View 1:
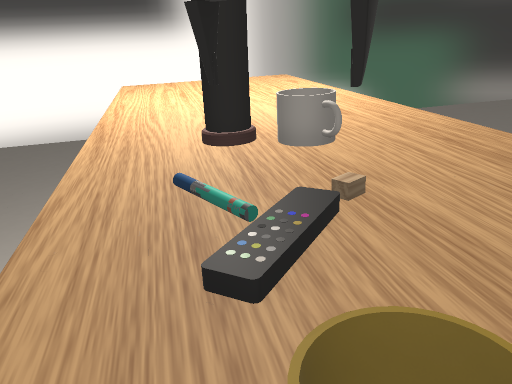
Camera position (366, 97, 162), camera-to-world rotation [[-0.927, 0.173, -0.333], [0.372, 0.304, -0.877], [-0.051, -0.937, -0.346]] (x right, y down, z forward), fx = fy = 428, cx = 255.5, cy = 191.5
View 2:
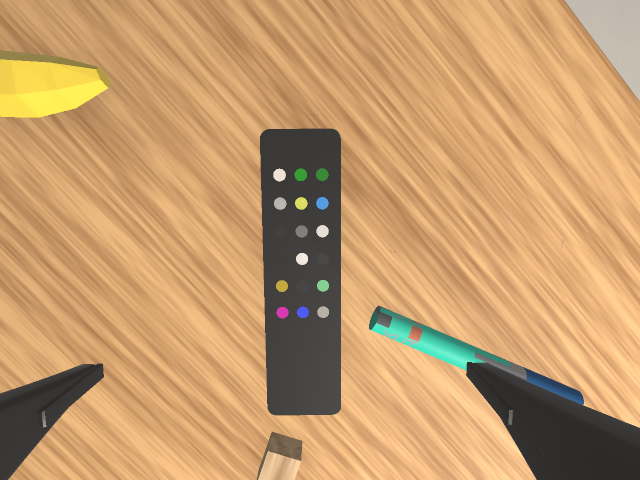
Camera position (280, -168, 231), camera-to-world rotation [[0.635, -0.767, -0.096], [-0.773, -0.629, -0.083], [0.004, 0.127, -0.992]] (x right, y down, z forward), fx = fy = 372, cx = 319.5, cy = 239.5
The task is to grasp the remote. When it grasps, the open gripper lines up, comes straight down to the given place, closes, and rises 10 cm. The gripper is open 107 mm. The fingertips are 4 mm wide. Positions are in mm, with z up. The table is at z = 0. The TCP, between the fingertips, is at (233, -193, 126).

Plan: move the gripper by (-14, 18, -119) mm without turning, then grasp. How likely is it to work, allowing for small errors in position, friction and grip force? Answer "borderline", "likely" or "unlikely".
likely
